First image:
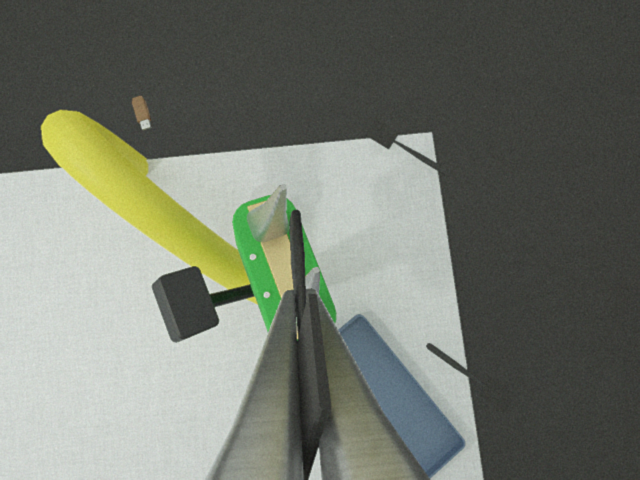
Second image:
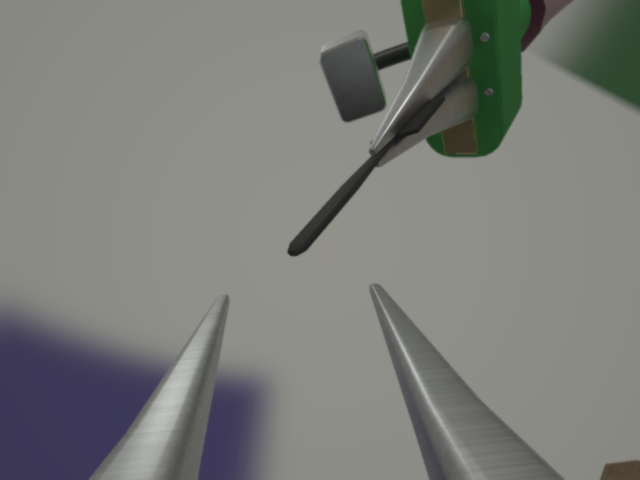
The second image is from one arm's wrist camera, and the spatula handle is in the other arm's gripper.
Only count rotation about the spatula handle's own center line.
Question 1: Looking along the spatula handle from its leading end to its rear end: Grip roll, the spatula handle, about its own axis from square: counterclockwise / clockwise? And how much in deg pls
counterclockwise, 14 degrees
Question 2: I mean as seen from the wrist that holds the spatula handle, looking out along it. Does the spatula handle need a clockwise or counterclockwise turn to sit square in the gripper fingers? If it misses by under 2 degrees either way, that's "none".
counterclockwise
